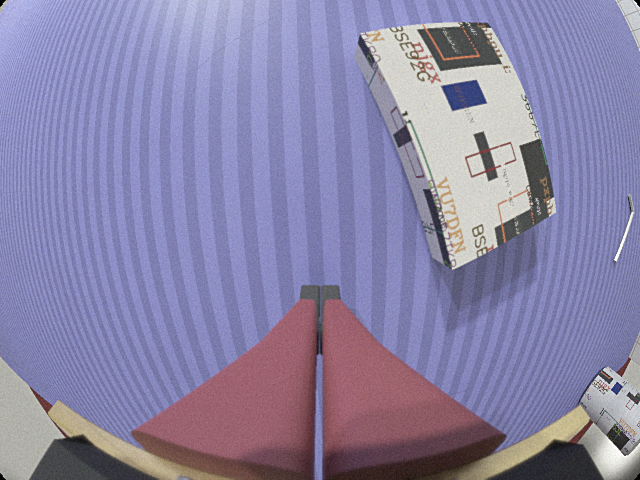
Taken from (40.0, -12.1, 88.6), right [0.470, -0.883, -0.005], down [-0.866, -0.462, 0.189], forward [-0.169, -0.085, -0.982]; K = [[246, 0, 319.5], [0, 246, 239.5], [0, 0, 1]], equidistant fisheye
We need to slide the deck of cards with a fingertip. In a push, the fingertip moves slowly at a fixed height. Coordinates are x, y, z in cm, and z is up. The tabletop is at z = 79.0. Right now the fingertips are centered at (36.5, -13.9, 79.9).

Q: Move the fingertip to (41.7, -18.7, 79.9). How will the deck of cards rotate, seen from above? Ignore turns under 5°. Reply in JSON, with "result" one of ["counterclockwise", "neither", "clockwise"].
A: {"result": "counterclockwise"}

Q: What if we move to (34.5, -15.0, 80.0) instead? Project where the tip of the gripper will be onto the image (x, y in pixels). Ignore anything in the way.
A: (319, 346)

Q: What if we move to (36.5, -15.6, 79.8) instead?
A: (357, 312)
